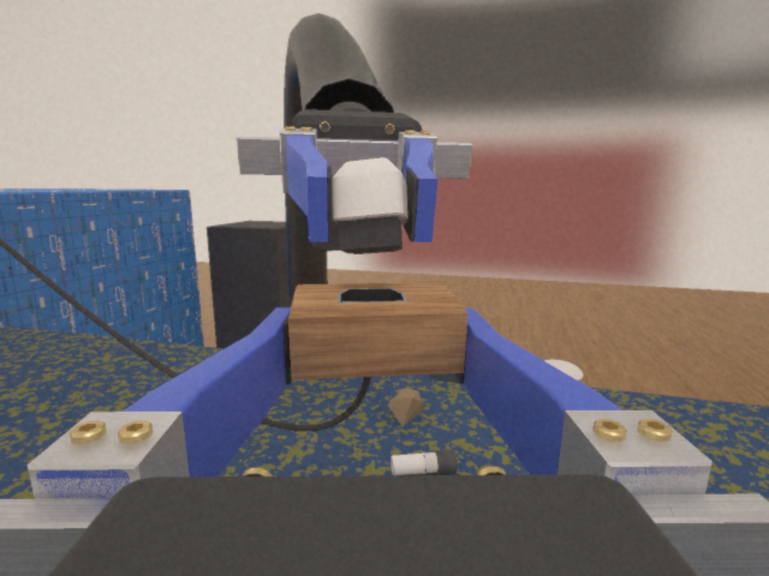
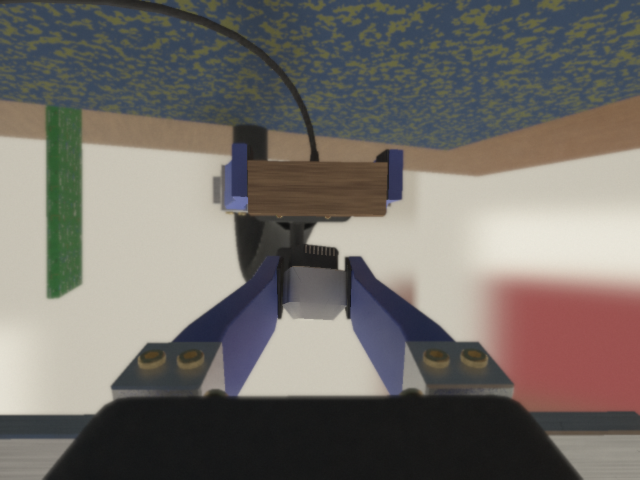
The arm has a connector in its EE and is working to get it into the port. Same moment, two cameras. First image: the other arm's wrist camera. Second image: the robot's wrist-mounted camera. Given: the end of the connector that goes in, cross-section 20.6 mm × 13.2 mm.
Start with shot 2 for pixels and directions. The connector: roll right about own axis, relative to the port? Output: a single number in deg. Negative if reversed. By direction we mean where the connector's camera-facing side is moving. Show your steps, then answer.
Across its leading end, its midline runs from [292, 246] to [337, 251]
Matched to the port, that would run from [292, 248] to [339, 249]
So it's rolled about 16° right
=> +16
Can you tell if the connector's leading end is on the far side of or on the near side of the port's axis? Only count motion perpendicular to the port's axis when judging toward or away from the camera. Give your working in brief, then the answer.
Shot 2: leading end at [315, 248], port at [313, 215]
Shot 1: leading end at [373, 250], port at [371, 295]
Let g be the gap along the axis, d the offset away from shot 2's camera, and s the offset to the right in shot 2
s ≈ 1.1 mm
In shot 2 it looks 14.8 mm out along the axis: 1.0 g - 0.03 d = 14.8
In shot 1 it looks 15.5 mm out along the axis: 0.95 g - 0.31 d + 0.03 s = 15.5
Solving: g = 14.7 mm, d = -5.0 mm
=> near side
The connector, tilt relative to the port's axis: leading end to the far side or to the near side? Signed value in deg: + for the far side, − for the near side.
+21
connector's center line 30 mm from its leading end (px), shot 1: [368, 167]
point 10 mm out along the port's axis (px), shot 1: [371, 267]
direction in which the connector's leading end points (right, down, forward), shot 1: [0.05, 1.00, -0.06]
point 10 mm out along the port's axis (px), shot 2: [313, 237]
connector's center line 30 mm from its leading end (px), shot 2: [313, 318]
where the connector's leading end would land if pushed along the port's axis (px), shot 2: [316, 215]
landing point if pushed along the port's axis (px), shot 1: [372, 290]
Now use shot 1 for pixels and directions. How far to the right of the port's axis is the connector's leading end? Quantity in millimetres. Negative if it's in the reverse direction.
+0.6
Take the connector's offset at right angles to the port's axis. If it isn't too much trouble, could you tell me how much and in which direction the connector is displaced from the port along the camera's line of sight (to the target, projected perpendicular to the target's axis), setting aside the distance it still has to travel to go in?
5.3 mm away from the camera
